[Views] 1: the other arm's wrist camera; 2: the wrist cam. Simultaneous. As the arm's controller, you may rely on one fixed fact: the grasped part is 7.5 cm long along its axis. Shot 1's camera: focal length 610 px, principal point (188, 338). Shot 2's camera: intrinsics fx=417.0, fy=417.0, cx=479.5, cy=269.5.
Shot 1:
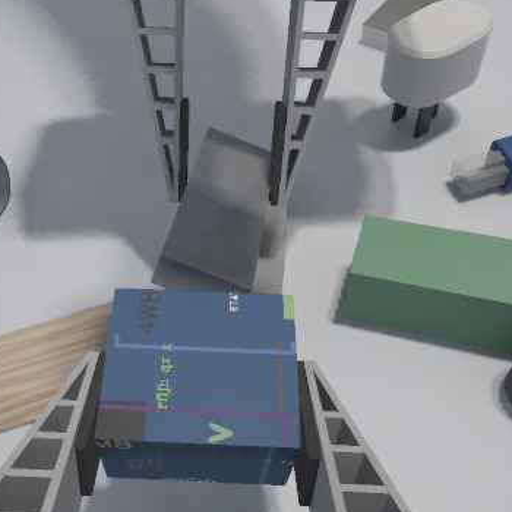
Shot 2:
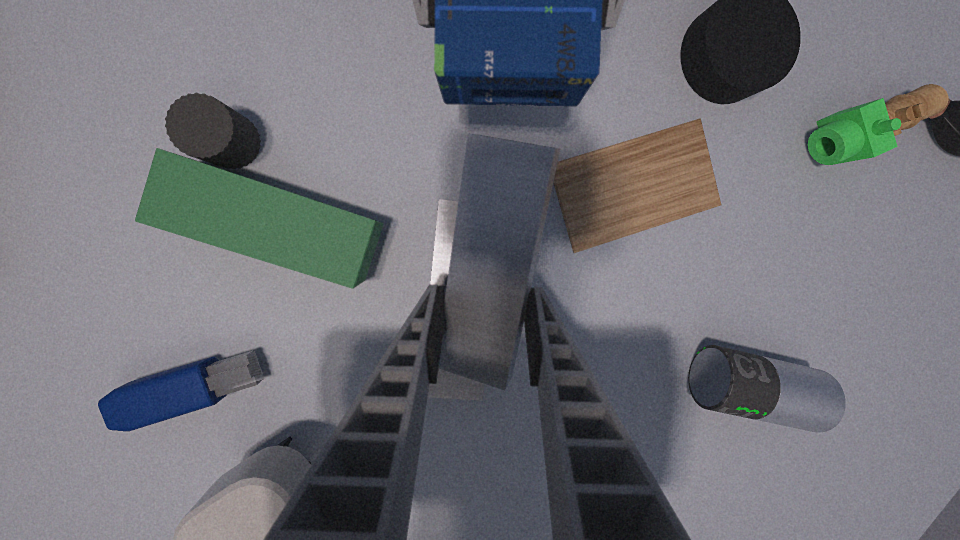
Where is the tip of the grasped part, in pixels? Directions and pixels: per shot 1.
(200, 286)
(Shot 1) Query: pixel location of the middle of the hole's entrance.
(198, 323)
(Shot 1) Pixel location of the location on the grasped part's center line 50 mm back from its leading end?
(227, 188)
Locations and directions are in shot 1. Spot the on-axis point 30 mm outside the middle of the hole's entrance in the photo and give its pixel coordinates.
(202, 229)
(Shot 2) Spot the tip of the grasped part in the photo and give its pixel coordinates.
(514, 141)
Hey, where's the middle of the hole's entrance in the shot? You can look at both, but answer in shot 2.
(516, 96)
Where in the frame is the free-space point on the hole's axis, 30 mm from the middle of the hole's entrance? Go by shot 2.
(513, 206)
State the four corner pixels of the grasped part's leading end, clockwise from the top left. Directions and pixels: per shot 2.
(467, 133), (479, 134), (560, 148), (555, 148)
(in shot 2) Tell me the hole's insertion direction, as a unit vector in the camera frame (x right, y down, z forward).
[0.02, -1.00, -0.06]
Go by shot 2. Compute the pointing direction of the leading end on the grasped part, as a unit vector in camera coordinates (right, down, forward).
[0.15, -0.93, -0.32]
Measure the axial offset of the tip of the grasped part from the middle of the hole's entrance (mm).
11.9 mm
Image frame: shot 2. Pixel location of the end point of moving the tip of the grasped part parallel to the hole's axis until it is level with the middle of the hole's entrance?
(515, 97)
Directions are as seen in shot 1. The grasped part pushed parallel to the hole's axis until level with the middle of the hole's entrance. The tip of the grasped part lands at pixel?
(198, 325)
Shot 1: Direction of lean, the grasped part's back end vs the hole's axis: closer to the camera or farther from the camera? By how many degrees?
farther, 15°
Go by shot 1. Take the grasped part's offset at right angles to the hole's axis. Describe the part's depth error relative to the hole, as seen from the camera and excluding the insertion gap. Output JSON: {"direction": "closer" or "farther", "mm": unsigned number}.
{"direction": "farther", "mm": 1.0}
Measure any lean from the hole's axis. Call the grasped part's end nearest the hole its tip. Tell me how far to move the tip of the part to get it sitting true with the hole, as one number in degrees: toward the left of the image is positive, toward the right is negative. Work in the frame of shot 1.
-8°
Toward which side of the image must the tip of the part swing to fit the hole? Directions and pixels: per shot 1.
Right
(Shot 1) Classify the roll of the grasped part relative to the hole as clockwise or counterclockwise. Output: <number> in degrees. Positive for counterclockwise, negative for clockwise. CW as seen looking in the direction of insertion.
+17
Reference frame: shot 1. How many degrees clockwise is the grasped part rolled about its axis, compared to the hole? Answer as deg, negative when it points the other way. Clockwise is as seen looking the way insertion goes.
-17
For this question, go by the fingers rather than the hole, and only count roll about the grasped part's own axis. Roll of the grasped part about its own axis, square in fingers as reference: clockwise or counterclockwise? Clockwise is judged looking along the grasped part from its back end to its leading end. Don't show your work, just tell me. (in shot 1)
counterclockwise
